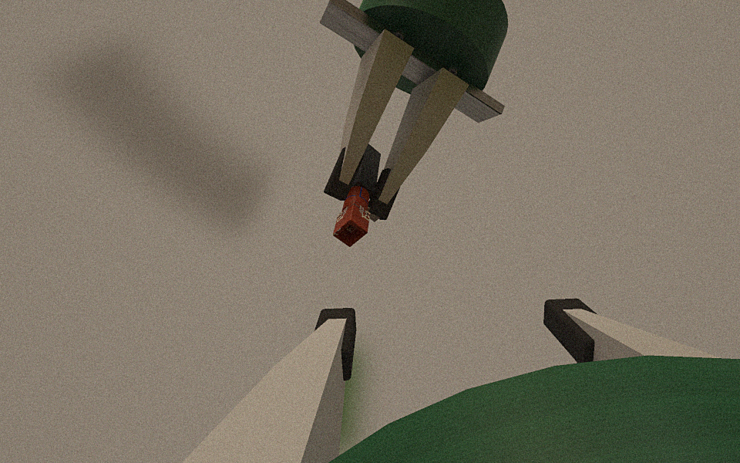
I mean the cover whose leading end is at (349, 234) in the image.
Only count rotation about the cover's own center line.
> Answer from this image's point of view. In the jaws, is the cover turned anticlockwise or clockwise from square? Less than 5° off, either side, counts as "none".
Clockwise
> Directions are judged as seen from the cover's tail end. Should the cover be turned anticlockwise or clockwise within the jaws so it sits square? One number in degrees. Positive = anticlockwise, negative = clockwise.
-11
